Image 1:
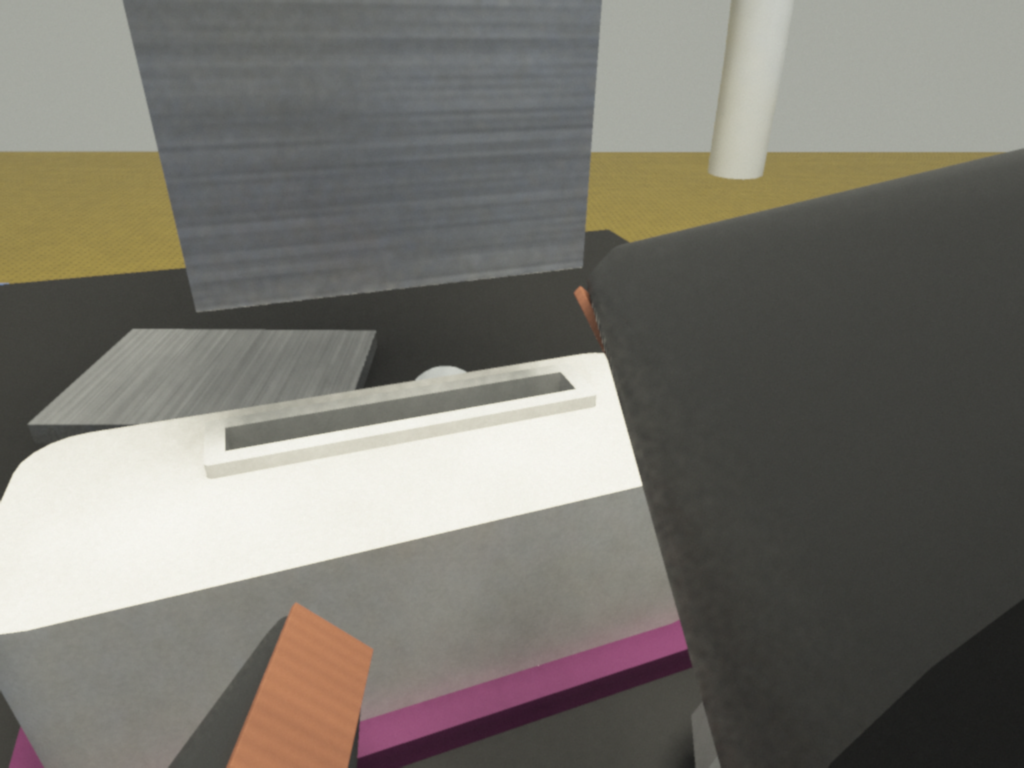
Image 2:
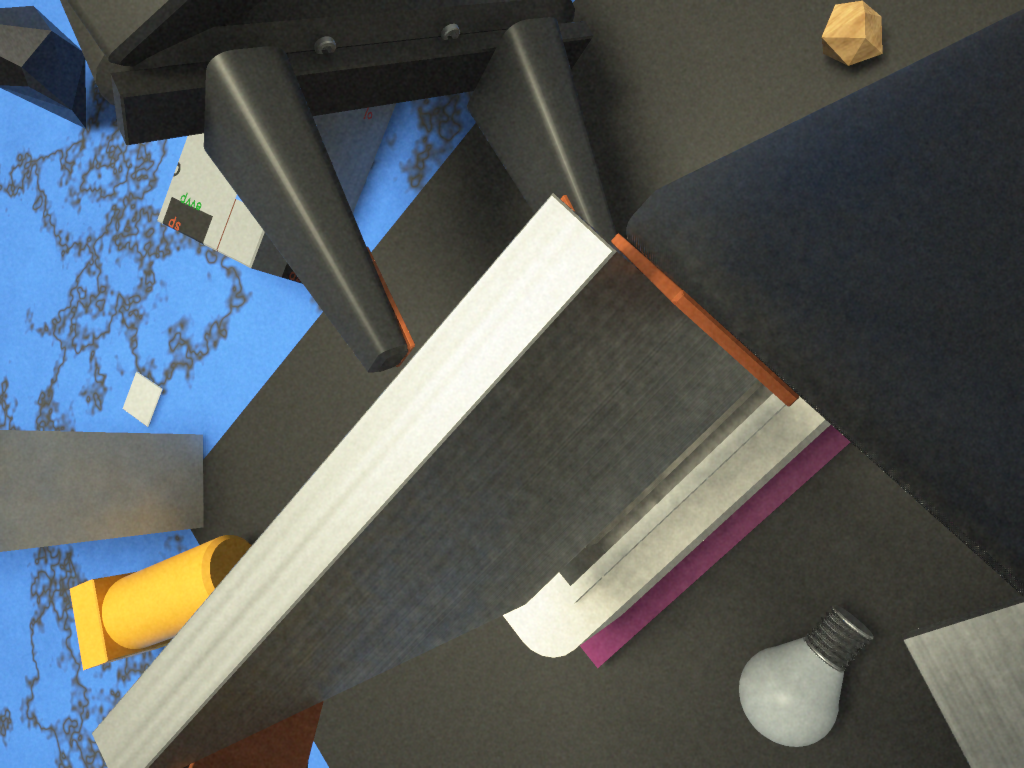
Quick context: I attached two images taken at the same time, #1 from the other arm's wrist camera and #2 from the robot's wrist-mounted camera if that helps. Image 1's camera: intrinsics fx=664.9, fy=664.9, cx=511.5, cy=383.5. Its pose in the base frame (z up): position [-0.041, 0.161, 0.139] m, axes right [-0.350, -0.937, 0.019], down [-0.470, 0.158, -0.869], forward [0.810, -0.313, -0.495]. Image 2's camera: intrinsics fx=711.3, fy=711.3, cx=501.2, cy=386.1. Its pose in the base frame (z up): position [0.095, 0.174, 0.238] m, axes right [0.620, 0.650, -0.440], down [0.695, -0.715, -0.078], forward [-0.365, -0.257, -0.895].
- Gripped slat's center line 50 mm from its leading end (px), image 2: [525, 499]
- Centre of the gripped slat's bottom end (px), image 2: [625, 484]
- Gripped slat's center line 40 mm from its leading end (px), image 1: [385, 29]
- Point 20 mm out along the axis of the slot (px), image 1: [404, 315]
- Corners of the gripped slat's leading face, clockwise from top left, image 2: [506, 578], [735, 351], [762, 375], [526, 604]
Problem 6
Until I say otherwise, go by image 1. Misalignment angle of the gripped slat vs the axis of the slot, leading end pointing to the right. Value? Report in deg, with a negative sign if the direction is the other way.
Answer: 0
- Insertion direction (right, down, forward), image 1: [-0.02, 0.87, 0.50]
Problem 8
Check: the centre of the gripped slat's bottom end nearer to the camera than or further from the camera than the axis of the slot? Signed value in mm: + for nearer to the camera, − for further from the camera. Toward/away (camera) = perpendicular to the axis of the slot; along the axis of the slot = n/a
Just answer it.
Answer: 0.0
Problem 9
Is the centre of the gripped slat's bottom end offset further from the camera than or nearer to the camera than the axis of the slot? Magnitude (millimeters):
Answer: 0.0 mm
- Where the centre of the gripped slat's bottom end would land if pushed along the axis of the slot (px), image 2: [657, 479]
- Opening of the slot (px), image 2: [657, 479]
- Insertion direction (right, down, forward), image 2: [0.44, 0.08, 0.89]
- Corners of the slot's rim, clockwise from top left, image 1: [224, 427], [560, 371], [576, 389], [224, 451]
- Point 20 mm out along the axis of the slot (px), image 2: [634, 482]
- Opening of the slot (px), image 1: [410, 407]
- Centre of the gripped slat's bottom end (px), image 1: [402, 281]
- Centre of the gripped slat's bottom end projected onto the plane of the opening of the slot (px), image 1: [411, 407]
